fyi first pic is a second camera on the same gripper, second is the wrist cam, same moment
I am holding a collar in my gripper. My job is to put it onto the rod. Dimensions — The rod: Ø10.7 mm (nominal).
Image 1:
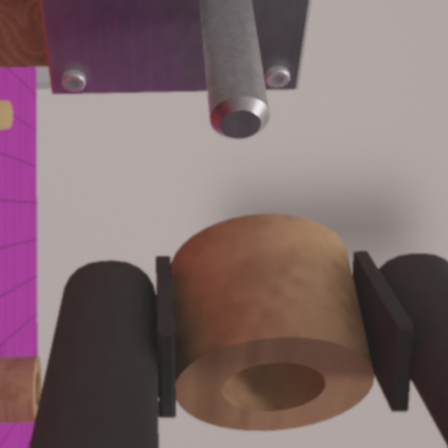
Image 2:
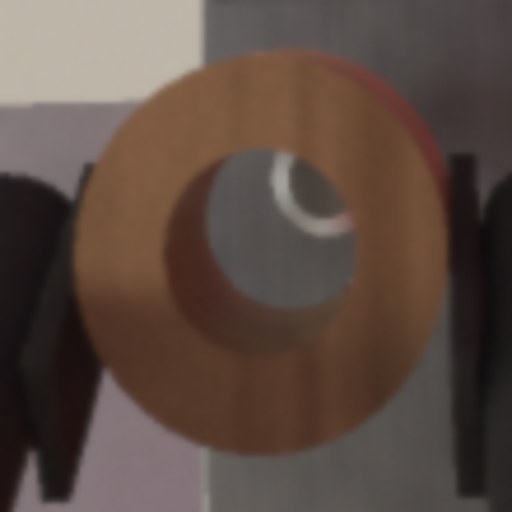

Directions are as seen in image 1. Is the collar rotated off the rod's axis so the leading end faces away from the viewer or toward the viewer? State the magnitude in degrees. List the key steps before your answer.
Leading end at [258, 267]
10 mm back along its center line: [265, 325]
If it were straight, that would be at [265, 325]
The difference has a component of 0.1 px away from the viewer
At about 3.63 px/mm, that's 0.1 / 3.63 = 0.0 mm
Its tail end leans asin(0.0 / 10) = 0° that way
So: 0°
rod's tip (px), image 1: [240, 124]
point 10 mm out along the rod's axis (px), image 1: [245, 167]
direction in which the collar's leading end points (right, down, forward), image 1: [-0.03, -0.71, 0.70]
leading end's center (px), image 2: [290, 218]
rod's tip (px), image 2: [324, 180]
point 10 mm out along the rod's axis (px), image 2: [314, 191]
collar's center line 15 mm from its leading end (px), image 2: [267, 242]
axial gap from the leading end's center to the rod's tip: 30.1 mm
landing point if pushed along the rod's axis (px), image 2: [324, 180]
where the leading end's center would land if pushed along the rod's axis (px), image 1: [240, 124]
